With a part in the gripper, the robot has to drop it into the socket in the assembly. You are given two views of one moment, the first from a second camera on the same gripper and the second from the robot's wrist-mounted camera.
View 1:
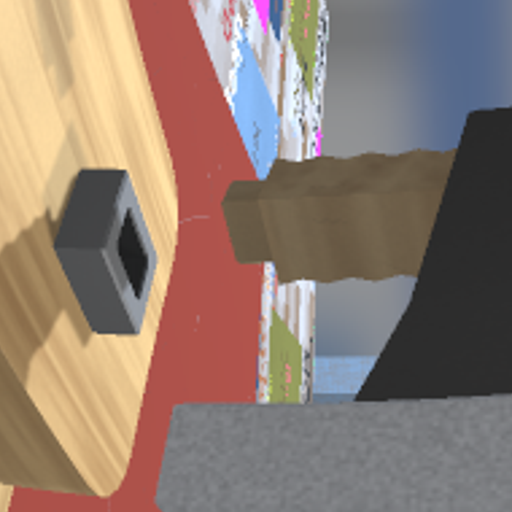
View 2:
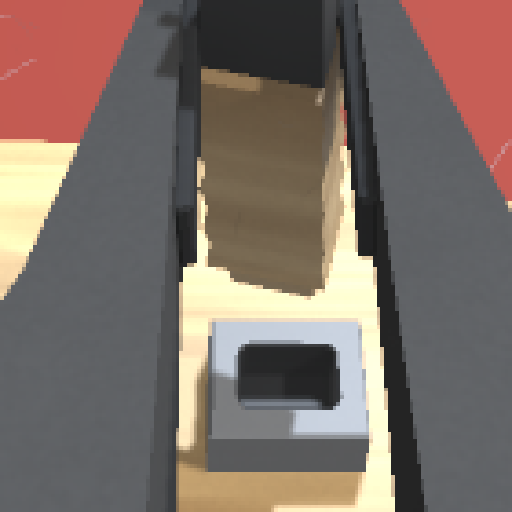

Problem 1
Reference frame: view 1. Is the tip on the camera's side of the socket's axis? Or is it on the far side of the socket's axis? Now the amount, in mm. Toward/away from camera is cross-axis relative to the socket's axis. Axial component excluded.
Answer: Far side, 1 mm
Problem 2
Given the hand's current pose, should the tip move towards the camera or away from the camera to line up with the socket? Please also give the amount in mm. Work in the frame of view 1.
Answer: Towards, 1 mm
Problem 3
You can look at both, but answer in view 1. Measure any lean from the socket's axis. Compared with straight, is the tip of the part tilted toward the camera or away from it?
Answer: The tip is tilted 5° away from the camera.
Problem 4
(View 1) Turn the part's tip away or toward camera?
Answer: toward
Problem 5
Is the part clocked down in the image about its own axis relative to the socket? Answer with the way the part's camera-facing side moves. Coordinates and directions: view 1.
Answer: No
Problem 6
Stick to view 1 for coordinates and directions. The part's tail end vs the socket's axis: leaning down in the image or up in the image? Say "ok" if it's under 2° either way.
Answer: Up
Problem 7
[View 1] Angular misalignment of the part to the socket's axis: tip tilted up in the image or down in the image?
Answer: Down
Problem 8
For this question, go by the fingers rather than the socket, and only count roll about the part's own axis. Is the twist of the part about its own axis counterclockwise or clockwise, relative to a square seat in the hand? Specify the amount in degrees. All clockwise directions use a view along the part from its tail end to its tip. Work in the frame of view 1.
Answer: Clockwise, 16°
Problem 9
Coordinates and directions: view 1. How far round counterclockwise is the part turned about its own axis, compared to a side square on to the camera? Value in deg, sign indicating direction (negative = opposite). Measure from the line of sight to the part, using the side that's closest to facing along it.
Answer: 32
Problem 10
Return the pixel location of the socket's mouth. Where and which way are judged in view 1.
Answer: [133, 254]
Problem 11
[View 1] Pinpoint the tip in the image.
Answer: [233, 222]
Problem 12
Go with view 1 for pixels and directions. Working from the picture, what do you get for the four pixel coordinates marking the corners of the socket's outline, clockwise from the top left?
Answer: [129, 206], [149, 260], [138, 301], [116, 247]
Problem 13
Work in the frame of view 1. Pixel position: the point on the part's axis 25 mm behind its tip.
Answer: [423, 213]
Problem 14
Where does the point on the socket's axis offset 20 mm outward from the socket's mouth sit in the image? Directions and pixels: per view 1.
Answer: [281, 258]
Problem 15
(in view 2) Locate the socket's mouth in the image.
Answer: [288, 375]
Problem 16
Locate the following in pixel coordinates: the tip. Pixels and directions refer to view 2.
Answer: [277, 267]
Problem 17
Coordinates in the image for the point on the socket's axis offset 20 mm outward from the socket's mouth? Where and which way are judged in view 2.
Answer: [303, 265]
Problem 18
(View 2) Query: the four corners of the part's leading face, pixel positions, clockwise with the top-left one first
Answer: [244, 237], [323, 254], [313, 298], [231, 281]
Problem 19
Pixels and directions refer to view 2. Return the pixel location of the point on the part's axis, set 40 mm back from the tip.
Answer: [269, 12]
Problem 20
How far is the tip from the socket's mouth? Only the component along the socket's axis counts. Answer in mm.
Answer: 13 mm
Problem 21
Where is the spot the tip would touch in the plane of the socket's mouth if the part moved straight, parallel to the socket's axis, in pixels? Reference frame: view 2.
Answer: [269, 339]
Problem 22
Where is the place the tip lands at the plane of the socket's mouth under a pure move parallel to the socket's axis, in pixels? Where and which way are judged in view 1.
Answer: [136, 219]
